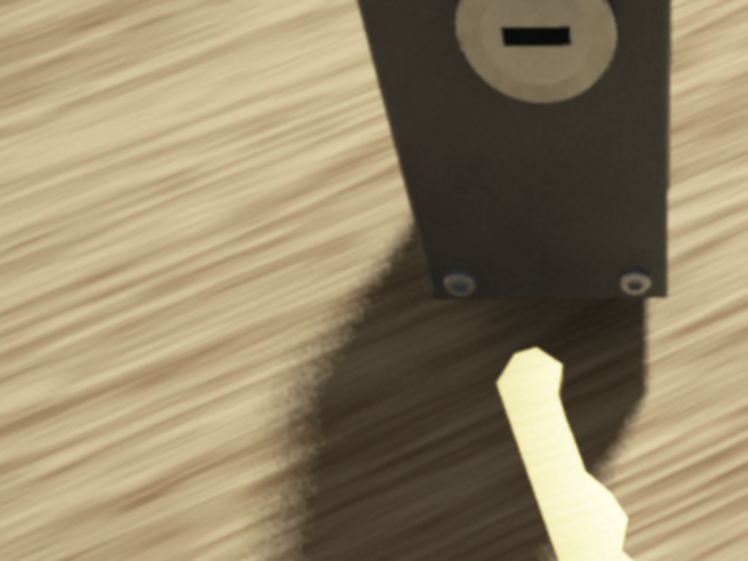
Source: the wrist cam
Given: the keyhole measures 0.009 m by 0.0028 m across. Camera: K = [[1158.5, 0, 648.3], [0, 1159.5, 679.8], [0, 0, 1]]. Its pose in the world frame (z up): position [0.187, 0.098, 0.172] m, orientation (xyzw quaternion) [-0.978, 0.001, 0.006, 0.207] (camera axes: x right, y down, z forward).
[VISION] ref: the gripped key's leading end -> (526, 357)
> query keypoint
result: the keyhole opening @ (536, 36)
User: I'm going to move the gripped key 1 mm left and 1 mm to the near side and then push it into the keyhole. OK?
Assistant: No. Swing the gripped key's back end 19° left, pivoting on its leading end. Then make that move, and guide it straight in.

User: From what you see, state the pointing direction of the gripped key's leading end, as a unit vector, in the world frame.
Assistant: [-0.32, 0.94, 0.08]

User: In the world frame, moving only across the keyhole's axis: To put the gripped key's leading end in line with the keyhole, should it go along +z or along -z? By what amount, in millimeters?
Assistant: +z, 1 mm

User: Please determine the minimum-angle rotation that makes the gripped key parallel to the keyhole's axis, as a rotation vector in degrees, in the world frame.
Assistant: [-5, 0, -19]
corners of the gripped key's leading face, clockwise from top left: (515, 354), (536, 348), (538, 360), (516, 366)
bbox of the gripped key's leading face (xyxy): [515, 348, 538, 366]
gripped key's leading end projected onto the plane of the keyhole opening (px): (543, 44)
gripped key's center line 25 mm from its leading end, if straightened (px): (516, 547)
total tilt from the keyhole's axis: 19°
